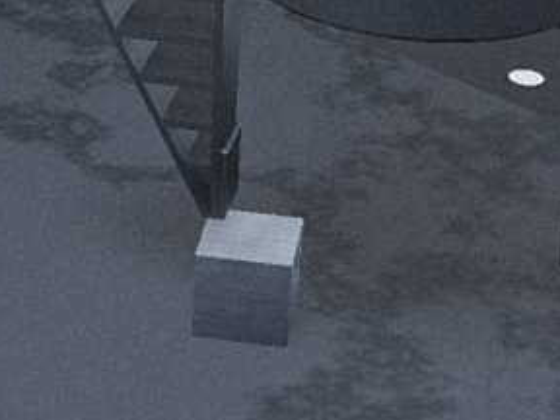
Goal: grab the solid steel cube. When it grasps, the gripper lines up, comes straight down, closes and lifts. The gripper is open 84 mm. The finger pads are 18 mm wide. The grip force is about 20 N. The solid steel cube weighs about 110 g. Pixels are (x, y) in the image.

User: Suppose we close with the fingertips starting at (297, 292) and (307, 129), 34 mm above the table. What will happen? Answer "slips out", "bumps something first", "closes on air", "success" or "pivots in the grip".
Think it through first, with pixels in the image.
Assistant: Way in: clear.
Between the pads: nothing. They close 10 mm short of it.
Answer: closes on air
